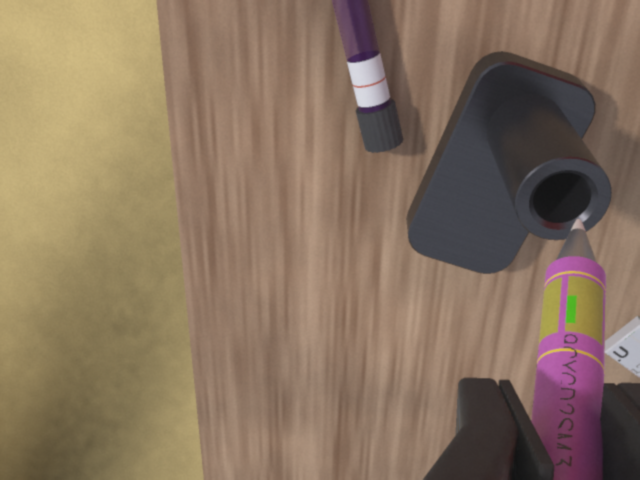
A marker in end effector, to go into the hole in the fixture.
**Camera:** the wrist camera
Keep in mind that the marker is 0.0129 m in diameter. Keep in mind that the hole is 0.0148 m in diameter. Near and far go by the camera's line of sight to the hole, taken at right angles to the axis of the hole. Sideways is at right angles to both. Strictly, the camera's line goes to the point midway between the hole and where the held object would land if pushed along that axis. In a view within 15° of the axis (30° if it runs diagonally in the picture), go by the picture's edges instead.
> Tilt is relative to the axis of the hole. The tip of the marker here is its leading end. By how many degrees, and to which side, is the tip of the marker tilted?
20° to the right

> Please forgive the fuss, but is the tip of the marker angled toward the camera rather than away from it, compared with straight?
Yes

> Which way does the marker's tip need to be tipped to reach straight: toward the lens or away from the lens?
Away from the lens, by 5°.

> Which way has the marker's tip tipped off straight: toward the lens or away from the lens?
Toward the lens, by 5°.

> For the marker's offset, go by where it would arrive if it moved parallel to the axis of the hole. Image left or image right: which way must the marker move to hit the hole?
Image left

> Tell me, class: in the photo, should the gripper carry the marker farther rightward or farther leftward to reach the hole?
It should carry it farther leftward.
